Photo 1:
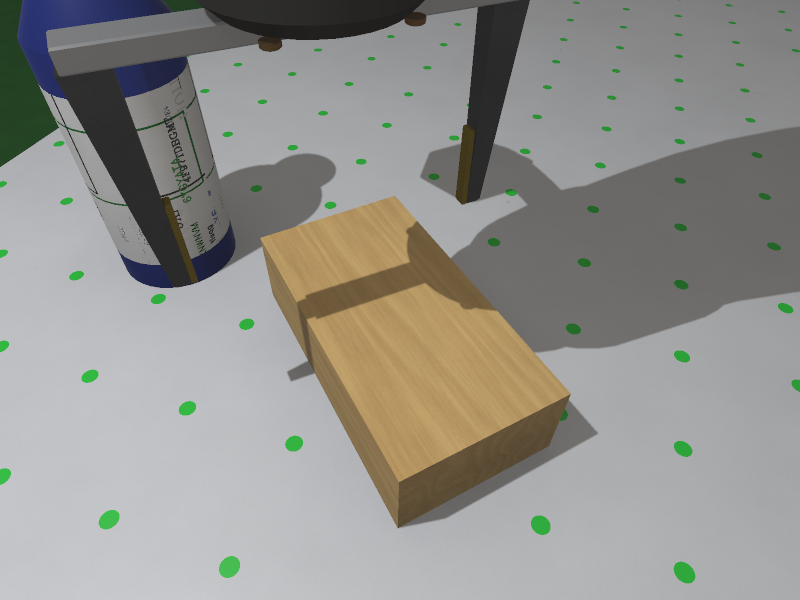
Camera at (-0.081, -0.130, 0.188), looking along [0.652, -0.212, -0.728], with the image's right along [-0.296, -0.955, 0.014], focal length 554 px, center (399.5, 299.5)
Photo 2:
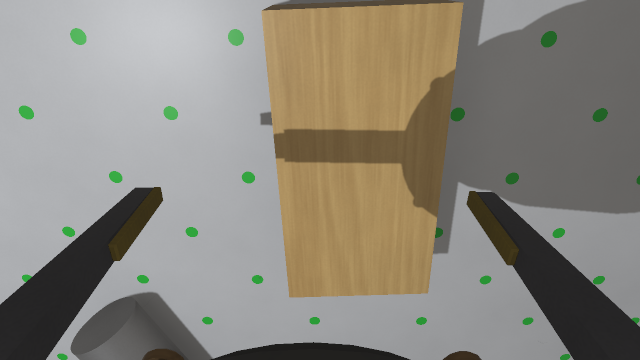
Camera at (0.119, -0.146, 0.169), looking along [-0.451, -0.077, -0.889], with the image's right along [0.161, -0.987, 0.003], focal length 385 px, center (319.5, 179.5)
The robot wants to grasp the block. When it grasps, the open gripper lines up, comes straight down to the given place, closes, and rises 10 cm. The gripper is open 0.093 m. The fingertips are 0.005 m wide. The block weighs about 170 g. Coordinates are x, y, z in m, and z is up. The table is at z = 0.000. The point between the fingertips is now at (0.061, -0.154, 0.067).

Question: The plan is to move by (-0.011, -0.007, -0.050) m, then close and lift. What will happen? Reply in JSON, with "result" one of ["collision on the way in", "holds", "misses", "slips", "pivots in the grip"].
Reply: {"result": "holds"}
